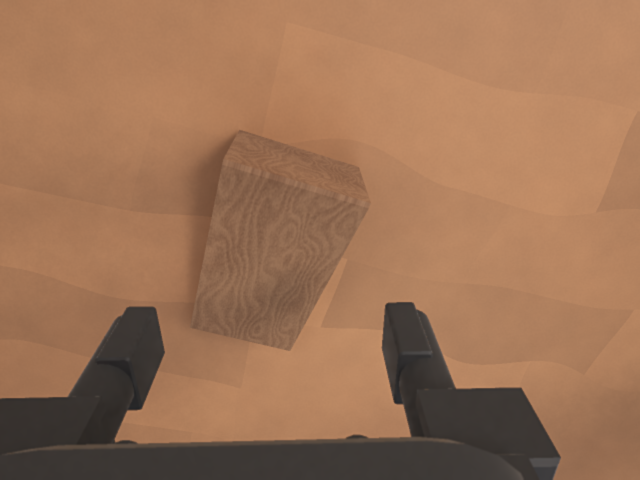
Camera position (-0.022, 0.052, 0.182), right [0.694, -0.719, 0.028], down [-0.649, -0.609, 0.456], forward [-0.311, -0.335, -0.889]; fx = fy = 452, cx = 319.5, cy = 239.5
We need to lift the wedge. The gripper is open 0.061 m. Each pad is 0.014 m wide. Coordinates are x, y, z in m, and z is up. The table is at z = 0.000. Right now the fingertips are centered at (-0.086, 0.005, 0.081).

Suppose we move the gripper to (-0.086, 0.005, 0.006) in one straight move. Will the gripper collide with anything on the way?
Yes.

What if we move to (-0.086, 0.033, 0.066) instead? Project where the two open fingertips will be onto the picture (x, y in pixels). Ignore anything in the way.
(94, 242) and (309, 239)

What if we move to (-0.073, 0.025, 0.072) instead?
(138, 240) and (363, 237)

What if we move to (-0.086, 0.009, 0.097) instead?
(129, 360) and (381, 356)

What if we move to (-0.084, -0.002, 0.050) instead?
(208, 280) and (386, 278)
